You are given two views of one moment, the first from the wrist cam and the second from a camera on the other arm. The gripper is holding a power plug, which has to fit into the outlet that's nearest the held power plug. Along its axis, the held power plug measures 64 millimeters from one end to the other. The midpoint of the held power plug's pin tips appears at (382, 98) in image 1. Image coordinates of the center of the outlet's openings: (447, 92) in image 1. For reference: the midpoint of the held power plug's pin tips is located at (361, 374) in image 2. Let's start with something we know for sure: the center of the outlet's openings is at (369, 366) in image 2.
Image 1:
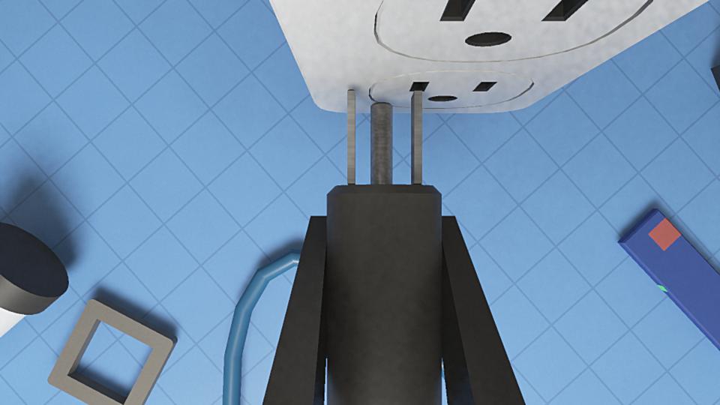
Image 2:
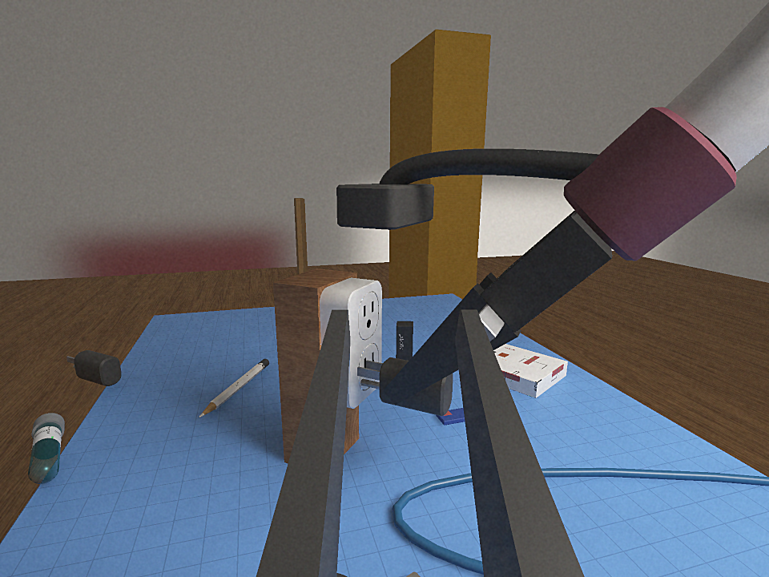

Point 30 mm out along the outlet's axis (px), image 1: (447, 239)
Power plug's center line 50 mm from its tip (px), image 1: (382, 342)
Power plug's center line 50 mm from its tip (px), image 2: (428, 388)
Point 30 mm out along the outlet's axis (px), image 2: (406, 374)
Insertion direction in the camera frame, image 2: [-0.90, -0.12, 0.41]
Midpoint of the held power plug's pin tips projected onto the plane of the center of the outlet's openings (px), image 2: (360, 374)
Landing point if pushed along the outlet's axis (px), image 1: (382, 93)
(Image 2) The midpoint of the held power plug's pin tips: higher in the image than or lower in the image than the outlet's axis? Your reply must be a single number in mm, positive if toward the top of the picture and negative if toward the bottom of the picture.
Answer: -6.4
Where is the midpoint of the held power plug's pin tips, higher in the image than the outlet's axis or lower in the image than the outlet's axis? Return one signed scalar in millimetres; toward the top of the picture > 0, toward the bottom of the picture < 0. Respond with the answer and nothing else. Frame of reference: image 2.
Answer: -6.4
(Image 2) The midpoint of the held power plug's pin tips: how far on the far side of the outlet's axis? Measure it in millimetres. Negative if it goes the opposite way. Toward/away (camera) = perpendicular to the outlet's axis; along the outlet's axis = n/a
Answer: -11.5
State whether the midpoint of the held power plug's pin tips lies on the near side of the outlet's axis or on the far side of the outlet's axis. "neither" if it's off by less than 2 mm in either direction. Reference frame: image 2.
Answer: Near side
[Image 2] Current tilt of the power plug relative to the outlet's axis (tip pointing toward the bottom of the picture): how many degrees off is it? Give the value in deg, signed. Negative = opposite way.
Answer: 0
